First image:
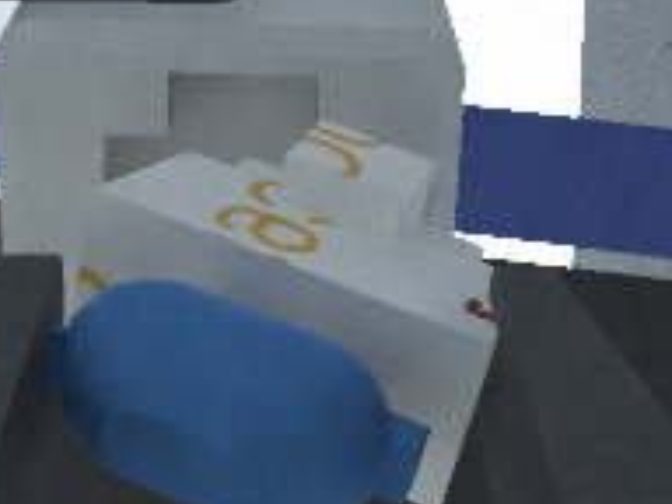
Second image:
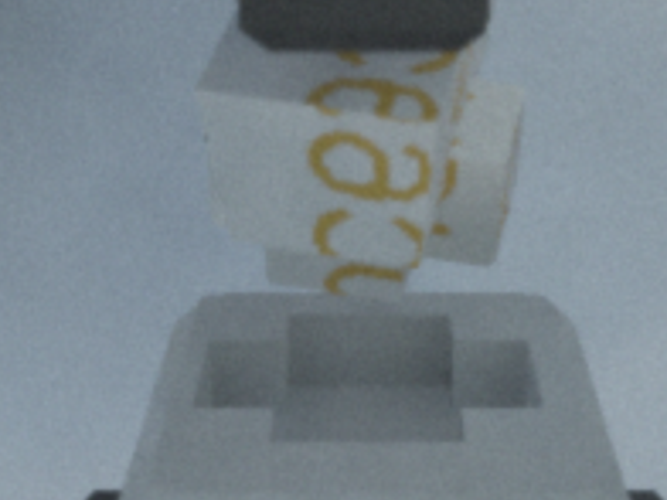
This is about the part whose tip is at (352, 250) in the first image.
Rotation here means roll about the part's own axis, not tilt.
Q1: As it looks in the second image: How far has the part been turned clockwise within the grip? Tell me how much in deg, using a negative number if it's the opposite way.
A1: 11.7
